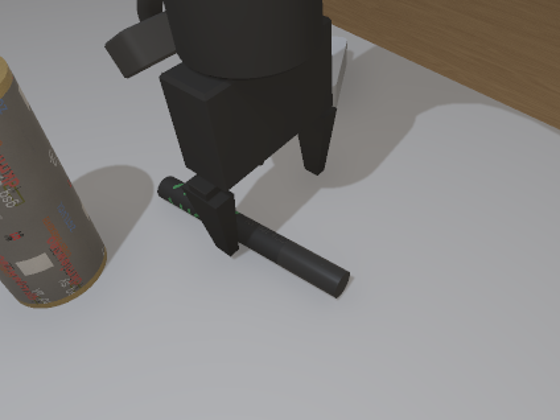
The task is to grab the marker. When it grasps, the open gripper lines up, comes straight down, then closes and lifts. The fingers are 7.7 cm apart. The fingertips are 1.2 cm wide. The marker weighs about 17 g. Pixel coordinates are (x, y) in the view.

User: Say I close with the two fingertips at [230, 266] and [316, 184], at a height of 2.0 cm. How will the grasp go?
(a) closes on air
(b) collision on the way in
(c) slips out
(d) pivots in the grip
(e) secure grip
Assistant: a
